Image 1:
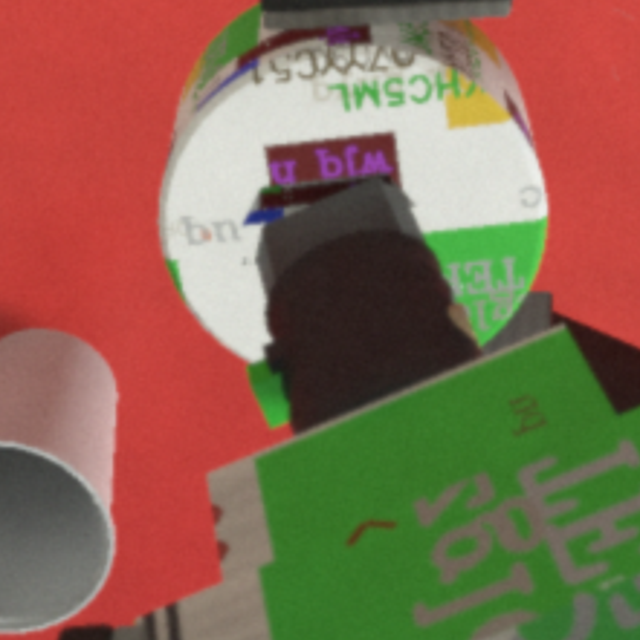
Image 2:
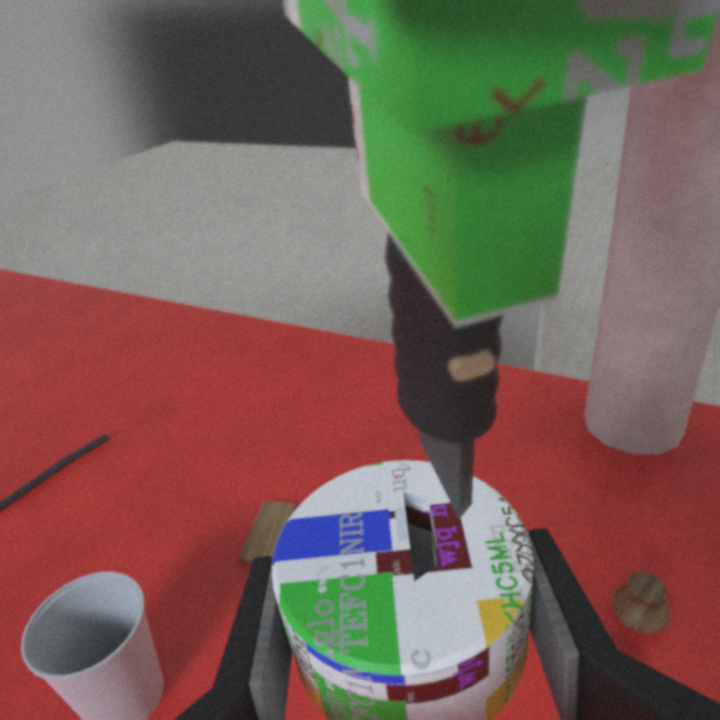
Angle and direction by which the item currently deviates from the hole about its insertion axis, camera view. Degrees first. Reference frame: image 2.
13.7° counterclockwise
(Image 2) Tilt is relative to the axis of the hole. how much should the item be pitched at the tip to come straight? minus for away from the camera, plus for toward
+9.3°
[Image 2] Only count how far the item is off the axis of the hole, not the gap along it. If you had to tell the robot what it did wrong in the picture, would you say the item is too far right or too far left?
I'd say it's too far right.
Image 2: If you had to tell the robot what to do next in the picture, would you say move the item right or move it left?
I'd say move it left.
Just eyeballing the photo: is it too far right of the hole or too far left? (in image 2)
It's too far right.
